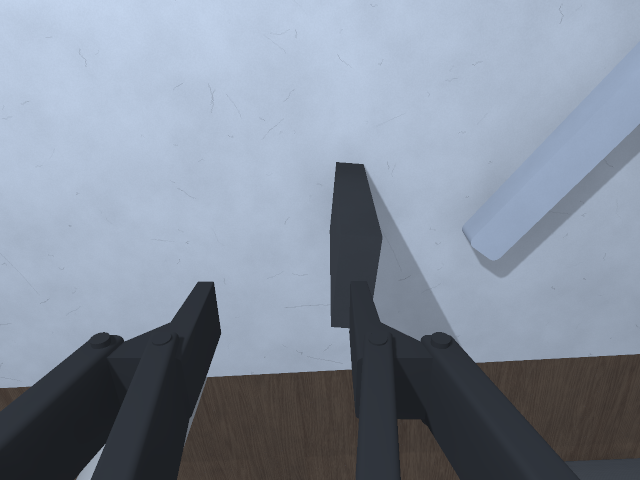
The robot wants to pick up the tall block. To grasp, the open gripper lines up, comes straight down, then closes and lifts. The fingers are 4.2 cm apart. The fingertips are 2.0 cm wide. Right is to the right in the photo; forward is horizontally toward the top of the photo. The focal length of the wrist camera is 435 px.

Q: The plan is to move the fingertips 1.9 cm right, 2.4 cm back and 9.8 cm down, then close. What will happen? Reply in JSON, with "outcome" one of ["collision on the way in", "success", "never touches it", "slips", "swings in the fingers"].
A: {"outcome": "success"}

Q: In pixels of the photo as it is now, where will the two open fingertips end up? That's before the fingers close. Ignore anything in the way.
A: [297, 240] and [375, 239]

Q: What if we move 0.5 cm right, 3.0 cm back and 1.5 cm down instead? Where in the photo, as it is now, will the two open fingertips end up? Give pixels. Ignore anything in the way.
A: [249, 350] and [360, 350]

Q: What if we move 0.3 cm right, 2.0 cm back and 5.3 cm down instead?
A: [256, 274] and [350, 274]

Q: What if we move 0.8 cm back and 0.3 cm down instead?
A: [222, 321] and [348, 321]

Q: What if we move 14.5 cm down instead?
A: [270, 170] and [338, 170]

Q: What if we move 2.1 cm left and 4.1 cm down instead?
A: [188, 248] and [292, 248]

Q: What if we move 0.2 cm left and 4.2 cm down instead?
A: [236, 248] and [340, 247]

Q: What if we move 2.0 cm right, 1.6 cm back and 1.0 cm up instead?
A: [280, 369] and [415, 369]
